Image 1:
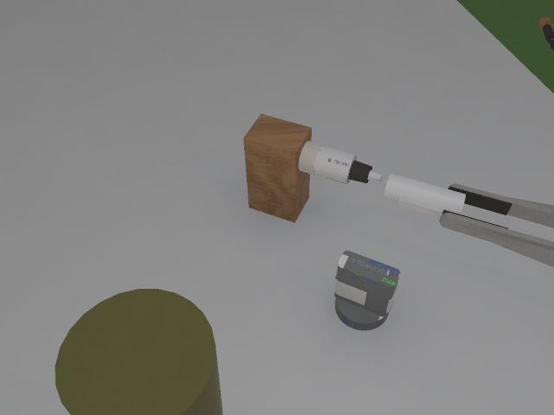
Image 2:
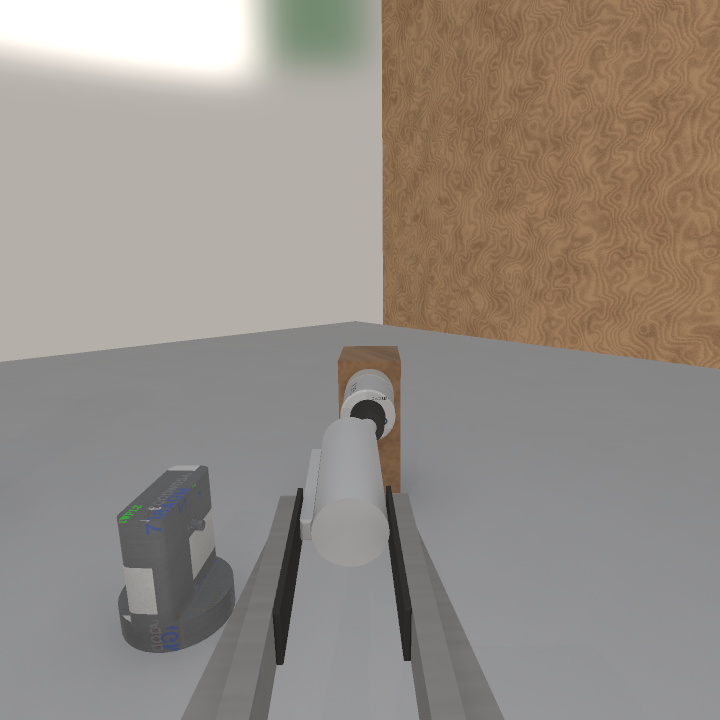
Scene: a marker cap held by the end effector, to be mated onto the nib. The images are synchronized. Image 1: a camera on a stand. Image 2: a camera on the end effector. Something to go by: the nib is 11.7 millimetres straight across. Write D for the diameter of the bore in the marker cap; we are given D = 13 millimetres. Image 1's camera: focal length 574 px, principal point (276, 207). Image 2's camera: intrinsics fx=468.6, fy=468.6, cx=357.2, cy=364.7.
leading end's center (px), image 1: (386, 185)
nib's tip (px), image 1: (381, 178)
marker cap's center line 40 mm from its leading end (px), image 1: (456, 205)
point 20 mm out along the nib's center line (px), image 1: (414, 188)
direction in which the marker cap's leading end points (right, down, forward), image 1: [-0.93, -0.29, 0.21]
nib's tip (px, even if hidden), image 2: (366, 436)
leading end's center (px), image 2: (349, 441)
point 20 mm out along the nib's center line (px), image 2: (364, 464)
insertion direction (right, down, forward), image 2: [0.04, -0.21, 0.98]
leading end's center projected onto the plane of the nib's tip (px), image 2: (350, 436)
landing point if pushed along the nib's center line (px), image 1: (378, 183)
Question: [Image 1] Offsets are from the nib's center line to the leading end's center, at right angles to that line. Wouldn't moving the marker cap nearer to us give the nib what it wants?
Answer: No
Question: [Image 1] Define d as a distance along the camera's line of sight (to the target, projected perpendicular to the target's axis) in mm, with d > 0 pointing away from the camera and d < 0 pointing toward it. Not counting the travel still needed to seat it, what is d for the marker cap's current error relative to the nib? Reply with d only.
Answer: -3.2
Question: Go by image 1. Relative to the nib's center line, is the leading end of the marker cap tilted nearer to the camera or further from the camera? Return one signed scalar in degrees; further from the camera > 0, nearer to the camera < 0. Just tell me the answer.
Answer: -4
